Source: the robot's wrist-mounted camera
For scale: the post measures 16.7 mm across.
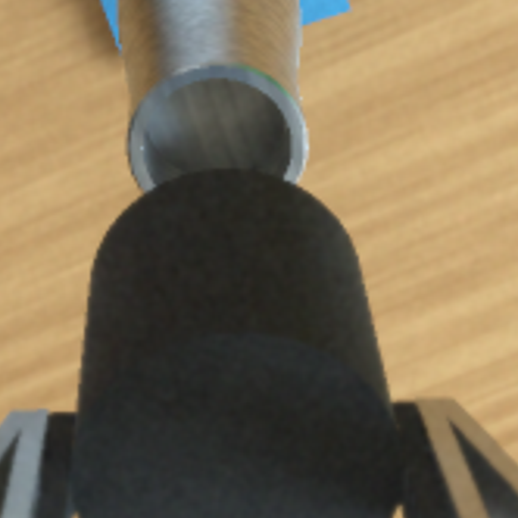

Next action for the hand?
It's lined up and straight, so push it straight on.
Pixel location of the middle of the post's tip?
(217, 148)
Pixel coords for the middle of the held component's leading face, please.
(226, 292)
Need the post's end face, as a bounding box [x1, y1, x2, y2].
[126, 62, 307, 230]
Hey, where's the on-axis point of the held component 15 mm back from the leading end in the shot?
(232, 397)
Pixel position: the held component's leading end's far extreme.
(233, 407)
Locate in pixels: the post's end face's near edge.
(211, 62)
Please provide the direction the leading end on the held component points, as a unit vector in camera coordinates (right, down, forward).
[-0.03, -0.45, 0.89]
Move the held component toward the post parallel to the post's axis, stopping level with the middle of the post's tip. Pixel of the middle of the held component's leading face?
(216, 149)
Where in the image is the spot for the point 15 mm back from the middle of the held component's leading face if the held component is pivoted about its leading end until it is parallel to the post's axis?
(232, 397)
